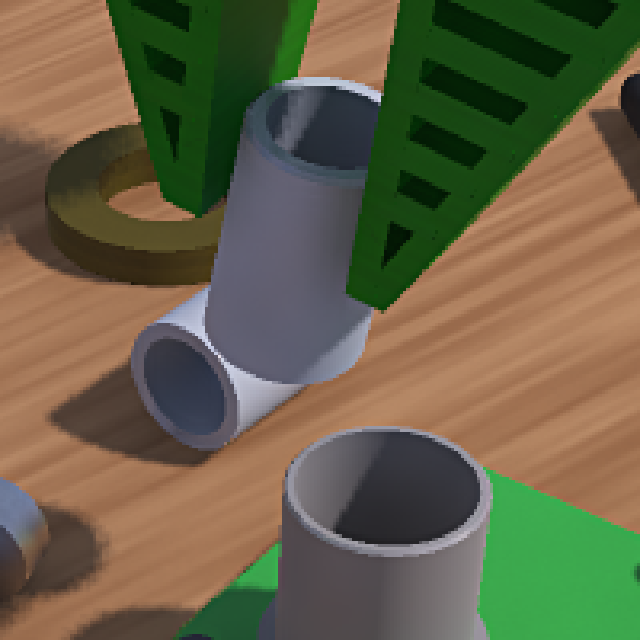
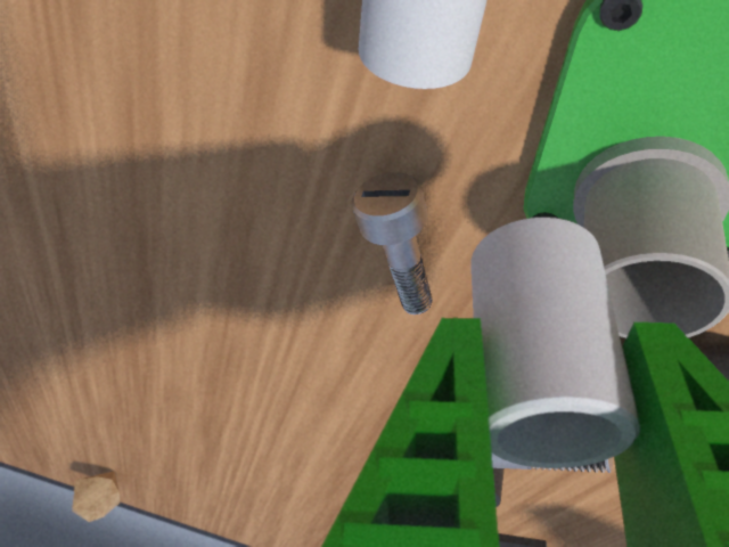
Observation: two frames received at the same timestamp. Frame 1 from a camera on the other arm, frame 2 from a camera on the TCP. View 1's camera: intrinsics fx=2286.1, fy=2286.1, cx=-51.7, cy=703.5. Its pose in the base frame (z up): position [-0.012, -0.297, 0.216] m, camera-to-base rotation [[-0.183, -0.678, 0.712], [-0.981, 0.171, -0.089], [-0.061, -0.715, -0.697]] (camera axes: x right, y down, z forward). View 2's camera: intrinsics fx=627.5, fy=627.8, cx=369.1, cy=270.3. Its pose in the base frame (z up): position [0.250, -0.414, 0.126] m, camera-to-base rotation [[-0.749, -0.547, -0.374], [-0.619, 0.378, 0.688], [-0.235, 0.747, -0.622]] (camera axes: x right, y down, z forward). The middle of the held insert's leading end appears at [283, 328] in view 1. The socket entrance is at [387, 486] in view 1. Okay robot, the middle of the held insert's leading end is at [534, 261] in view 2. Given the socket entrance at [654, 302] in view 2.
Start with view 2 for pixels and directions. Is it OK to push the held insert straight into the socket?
Not yet. Swing the held insert's tail end 9.5° left and 2.7° towards the camera, pivoting on its tip. Move the held insert 18 mm right and 16 mm away from the camera. Then slide it straight in.
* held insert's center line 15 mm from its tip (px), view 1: [308, 225]
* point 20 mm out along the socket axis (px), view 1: [401, 335]
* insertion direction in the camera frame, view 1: [0.06, 0.71, 0.70]
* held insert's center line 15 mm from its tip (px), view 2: [545, 346]
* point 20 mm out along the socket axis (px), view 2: [661, 410]
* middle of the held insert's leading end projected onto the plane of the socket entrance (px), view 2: [536, 233]
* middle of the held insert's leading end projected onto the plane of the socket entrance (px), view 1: [281, 370]
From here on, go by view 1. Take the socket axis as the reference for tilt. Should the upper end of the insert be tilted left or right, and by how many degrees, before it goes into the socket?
Left, 8.4 degrees
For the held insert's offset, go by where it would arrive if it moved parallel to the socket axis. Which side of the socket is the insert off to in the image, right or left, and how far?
Left, 13 mm
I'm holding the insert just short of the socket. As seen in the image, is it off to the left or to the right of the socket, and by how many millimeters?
To the left, 13 mm
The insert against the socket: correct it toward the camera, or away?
toward the camera
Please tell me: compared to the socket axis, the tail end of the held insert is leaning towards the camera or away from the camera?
towards
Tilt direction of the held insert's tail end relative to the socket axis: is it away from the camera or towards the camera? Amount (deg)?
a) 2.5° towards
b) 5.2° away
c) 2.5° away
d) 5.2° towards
d
